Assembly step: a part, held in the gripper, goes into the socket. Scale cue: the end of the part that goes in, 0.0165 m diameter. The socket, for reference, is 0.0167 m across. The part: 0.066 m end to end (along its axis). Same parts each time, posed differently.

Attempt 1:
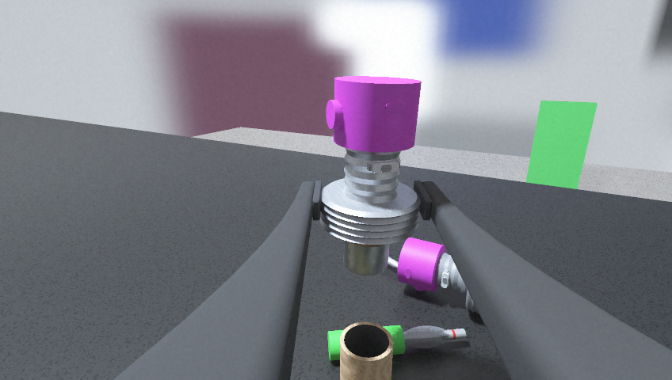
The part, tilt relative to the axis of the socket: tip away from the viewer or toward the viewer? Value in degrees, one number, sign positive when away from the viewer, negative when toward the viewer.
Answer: +2.5

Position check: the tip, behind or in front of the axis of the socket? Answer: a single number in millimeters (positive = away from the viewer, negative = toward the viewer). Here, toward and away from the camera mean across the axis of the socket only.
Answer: +10.4

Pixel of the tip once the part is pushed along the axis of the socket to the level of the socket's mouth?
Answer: [363, 320]

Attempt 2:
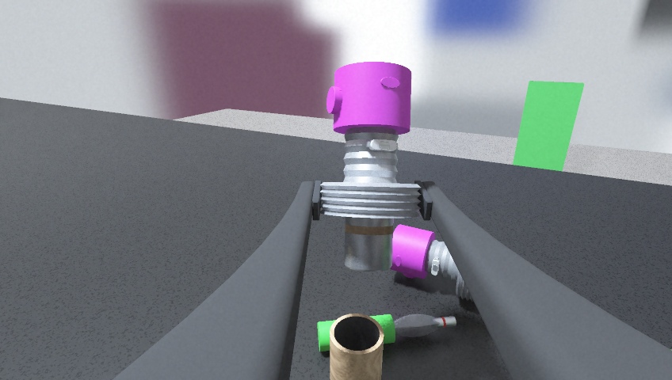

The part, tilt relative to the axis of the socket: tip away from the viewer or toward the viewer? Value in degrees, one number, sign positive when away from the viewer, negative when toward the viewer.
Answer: -21.7

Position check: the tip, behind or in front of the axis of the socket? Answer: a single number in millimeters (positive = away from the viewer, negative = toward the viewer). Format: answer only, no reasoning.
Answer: +3.6

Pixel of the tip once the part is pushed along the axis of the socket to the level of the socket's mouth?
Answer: [365, 325]

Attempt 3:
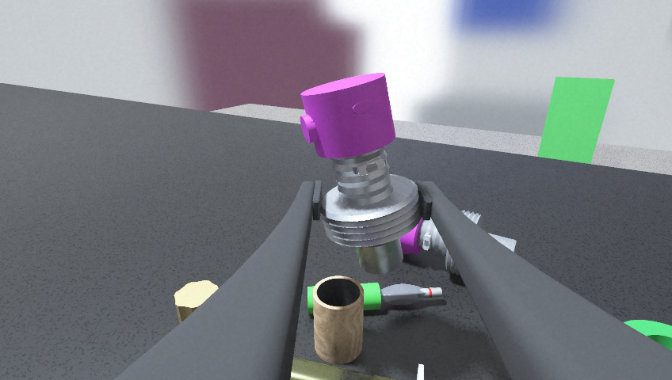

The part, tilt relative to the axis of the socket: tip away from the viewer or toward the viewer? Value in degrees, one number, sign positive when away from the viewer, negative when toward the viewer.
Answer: +1.1

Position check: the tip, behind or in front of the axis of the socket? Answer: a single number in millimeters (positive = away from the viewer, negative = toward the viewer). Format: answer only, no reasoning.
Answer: +3.0

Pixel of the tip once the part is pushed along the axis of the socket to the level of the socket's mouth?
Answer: [379, 288]

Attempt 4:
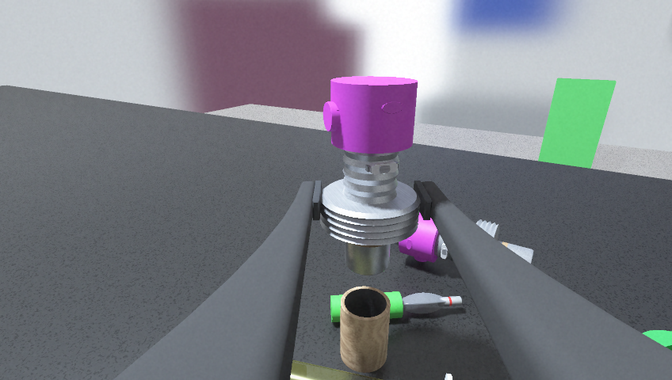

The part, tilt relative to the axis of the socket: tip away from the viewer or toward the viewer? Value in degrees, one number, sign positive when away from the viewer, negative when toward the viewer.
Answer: 0.0

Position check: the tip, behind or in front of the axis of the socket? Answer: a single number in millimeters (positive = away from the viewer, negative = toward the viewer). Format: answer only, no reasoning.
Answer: 0.0

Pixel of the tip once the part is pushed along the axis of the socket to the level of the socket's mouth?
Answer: [365, 302]

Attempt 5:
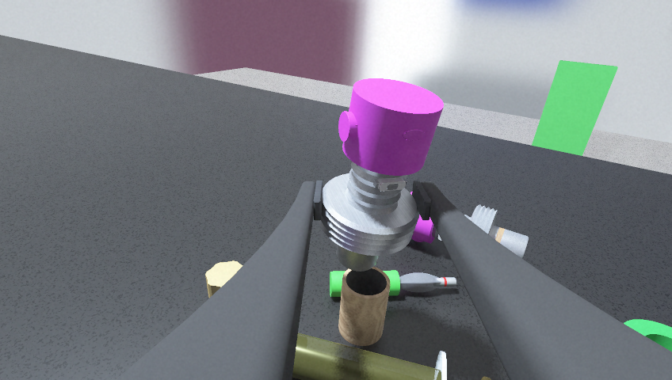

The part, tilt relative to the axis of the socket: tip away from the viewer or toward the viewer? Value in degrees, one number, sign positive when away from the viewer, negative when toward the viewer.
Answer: +6.9

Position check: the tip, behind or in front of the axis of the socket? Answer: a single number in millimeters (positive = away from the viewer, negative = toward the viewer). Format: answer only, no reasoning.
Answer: -0.9

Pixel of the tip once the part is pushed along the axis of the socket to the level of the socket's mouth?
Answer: [354, 280]

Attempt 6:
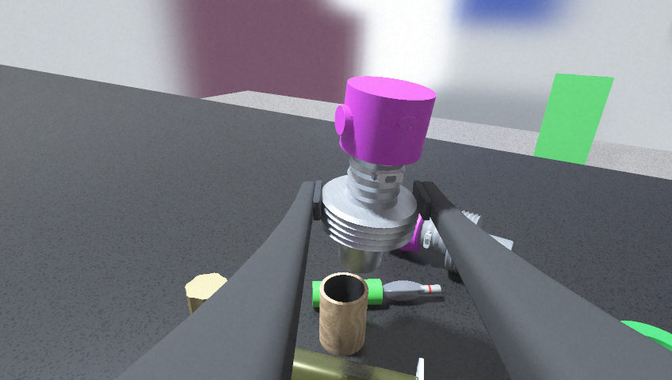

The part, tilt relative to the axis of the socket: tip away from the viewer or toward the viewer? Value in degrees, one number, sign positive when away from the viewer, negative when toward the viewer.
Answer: +4.8

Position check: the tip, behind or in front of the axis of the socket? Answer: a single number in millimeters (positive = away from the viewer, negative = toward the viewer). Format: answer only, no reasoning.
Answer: -0.6

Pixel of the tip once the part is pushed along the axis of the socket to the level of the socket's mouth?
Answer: [357, 289]

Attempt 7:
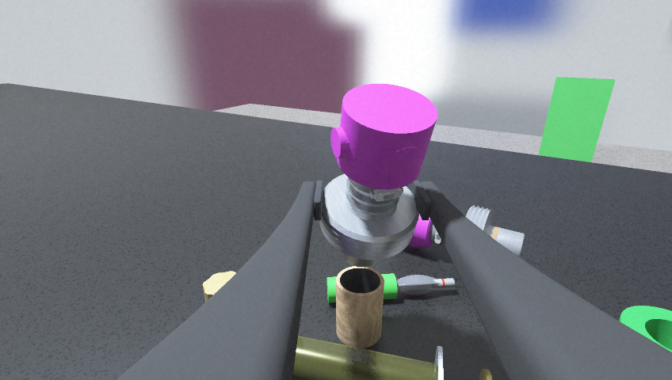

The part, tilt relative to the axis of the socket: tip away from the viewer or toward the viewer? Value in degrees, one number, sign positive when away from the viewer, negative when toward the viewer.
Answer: +20.3

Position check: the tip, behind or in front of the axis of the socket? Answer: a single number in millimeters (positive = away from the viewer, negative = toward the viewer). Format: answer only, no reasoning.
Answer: +2.4

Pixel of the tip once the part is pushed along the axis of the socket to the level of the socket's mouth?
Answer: [359, 276]
